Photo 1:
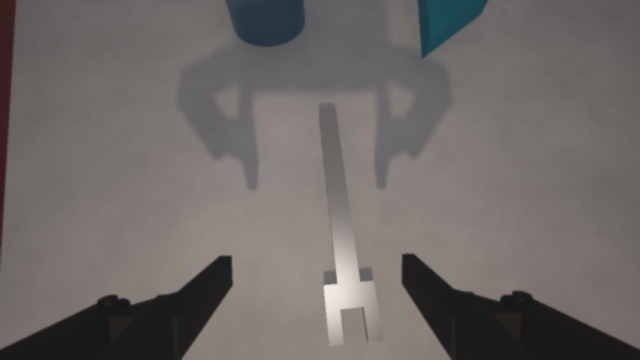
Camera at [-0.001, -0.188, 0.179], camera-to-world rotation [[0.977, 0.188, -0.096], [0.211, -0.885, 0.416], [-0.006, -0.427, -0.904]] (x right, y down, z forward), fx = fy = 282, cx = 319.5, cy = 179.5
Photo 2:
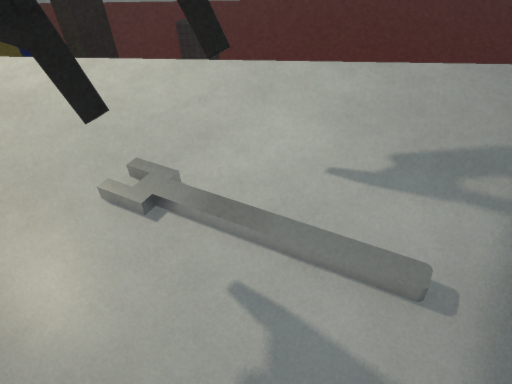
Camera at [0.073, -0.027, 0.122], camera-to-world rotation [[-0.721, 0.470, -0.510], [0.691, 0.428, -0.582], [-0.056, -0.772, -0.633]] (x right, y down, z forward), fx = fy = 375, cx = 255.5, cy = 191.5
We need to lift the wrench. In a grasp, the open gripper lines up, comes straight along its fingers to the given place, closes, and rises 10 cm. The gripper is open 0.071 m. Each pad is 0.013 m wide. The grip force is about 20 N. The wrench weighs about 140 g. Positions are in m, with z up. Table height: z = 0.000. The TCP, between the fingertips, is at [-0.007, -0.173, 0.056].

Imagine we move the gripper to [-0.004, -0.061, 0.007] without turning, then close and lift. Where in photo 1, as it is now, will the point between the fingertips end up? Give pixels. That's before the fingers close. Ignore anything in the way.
[354, 126]

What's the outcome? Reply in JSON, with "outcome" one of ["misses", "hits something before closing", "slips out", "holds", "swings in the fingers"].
{"outcome": "holds"}
